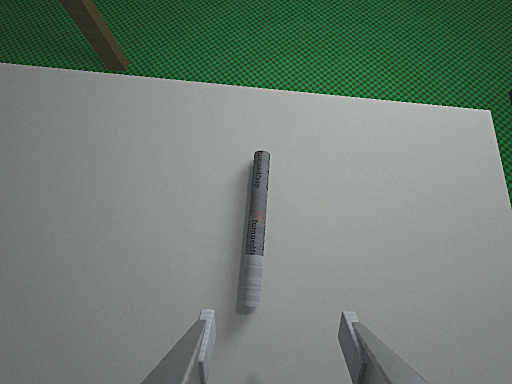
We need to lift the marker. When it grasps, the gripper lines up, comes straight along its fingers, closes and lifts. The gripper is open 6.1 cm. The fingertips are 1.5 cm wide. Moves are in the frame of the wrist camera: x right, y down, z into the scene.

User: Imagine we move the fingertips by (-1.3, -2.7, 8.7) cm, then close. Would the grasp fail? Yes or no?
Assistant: Yes
